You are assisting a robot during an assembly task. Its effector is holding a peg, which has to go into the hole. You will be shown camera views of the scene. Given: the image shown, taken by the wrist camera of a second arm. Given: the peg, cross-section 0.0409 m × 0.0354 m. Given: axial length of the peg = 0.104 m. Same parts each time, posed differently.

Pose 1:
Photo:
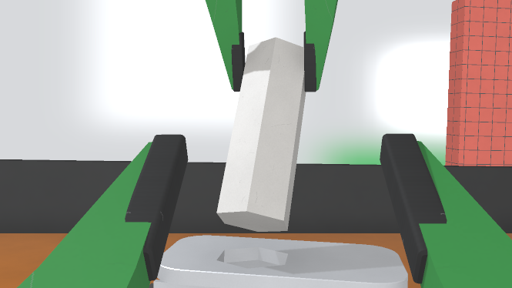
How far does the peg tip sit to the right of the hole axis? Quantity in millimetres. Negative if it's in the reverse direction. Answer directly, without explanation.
-1
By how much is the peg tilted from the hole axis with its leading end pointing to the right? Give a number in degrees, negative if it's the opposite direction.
-8
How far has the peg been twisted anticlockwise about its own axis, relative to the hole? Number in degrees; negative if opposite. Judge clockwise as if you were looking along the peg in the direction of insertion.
-3
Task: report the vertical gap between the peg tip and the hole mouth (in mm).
20

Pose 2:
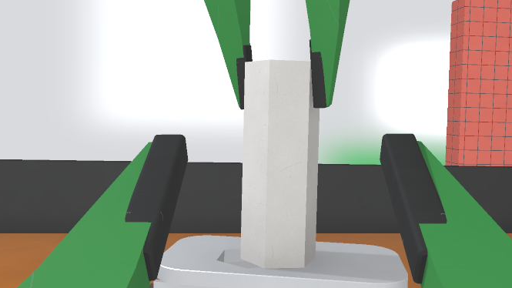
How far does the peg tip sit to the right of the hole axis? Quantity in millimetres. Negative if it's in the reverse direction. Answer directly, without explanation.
13
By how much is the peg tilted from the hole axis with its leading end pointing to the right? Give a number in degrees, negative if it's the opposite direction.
0
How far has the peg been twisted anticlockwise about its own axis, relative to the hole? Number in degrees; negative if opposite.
-14
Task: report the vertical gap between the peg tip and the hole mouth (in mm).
0

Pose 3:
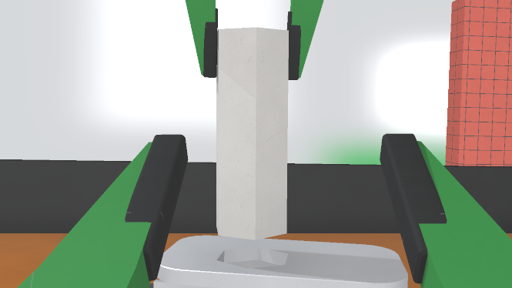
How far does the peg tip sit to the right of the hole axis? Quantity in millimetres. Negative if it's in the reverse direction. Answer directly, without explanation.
-2
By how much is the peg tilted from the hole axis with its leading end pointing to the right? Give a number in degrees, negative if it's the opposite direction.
1
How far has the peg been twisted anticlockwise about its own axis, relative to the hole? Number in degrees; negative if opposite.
15
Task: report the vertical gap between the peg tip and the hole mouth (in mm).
16

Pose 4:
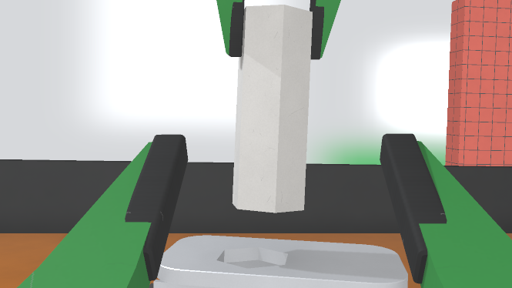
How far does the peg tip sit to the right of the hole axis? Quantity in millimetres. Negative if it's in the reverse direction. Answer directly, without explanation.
7
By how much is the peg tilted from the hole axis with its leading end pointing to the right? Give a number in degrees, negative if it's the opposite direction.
-1
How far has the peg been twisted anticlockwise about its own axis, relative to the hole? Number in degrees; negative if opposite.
18
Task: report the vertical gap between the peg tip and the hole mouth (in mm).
27

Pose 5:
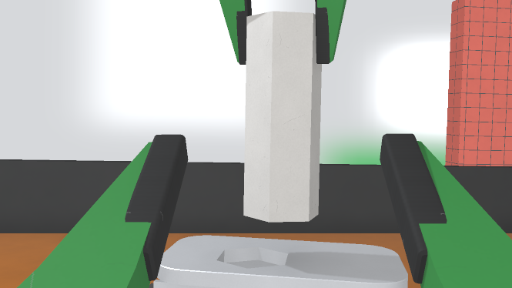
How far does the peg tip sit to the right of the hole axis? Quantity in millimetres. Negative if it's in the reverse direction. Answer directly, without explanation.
15
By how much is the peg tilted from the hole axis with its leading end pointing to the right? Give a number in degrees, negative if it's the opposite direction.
0
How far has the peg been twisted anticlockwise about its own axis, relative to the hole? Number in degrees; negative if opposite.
-12
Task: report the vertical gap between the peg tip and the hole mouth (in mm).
24

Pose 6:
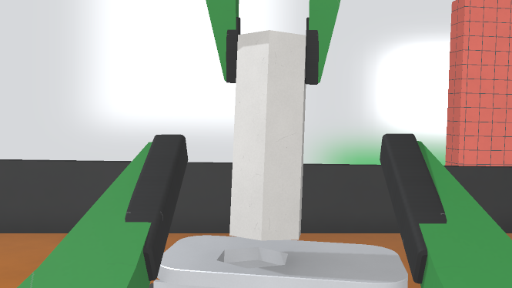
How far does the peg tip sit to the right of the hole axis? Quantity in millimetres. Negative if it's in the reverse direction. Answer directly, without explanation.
7
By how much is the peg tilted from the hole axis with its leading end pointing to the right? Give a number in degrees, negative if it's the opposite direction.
-1
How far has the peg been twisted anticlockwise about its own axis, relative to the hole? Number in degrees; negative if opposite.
0
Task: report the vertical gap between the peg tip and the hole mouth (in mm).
14

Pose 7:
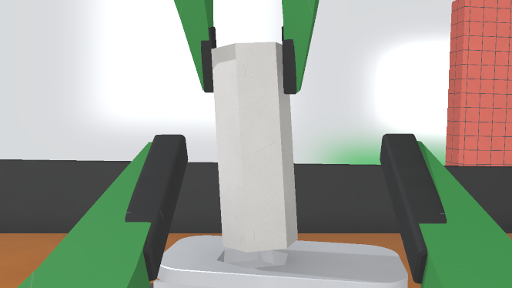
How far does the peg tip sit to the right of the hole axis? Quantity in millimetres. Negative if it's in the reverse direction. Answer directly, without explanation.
4
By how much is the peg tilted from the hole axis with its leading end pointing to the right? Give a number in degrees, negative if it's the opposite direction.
5
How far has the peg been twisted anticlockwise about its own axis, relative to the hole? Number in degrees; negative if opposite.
-12
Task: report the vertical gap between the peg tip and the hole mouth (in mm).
9

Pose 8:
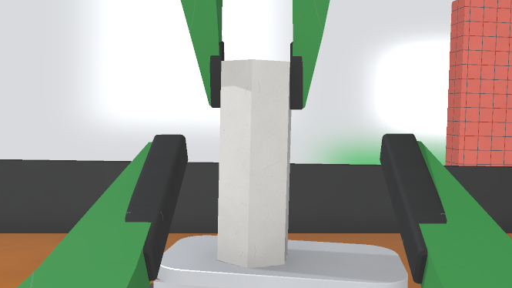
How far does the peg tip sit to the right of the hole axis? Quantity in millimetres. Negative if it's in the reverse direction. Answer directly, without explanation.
0
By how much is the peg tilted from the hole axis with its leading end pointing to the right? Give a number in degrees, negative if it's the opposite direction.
0
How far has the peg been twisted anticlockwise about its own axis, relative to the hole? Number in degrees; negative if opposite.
0
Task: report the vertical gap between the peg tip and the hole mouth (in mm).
0
